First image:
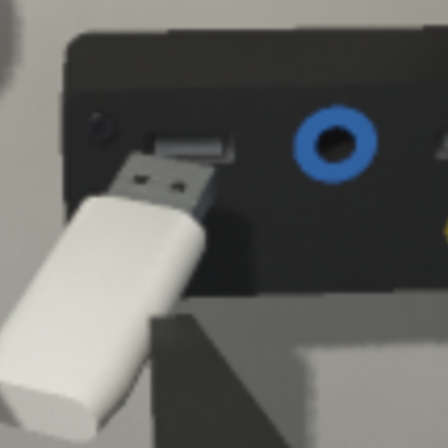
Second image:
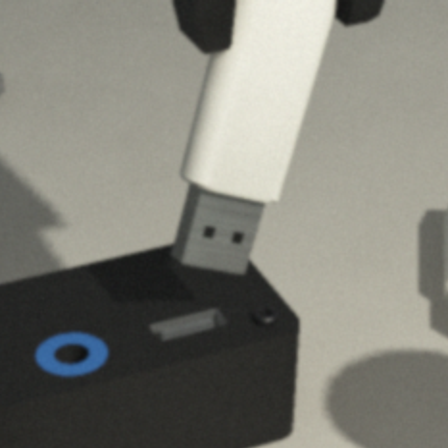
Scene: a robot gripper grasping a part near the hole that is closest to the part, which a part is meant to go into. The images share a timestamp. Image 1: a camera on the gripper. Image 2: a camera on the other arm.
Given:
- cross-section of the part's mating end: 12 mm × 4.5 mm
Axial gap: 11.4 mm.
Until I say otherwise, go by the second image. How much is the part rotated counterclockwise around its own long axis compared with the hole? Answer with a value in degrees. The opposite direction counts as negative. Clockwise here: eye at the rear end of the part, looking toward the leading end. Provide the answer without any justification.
0

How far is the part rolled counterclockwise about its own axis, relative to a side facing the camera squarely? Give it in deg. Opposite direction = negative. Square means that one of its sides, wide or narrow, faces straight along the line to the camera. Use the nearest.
30

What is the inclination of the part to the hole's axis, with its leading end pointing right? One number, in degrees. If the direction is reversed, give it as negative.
-16

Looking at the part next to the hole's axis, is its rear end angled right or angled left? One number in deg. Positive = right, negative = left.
16

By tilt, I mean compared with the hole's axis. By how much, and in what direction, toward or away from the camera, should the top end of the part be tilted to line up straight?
18° toward the camera

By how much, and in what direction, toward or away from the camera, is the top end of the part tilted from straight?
18° away from the camera

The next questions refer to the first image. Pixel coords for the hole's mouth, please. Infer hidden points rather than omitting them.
(188, 148)

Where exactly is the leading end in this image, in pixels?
(174, 172)

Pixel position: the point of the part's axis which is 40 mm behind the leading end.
(55, 376)

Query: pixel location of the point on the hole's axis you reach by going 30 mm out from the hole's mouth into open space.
(202, 255)

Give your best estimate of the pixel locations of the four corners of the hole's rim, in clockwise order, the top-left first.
(144, 132), (233, 130), (232, 163), (144, 165)

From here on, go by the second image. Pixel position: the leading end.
(207, 266)

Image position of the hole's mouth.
(188, 324)

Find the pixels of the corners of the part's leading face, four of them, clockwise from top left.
(169, 255), (232, 267), (244, 276), (181, 264)

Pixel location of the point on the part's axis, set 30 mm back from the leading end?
(263, 66)

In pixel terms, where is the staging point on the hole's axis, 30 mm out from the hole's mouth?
(186, 150)

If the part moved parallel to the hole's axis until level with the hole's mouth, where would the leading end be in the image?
(207, 327)

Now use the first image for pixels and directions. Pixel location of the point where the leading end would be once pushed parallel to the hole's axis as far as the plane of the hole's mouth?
(170, 135)

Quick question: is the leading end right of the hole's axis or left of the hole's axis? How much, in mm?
Left, 2 mm
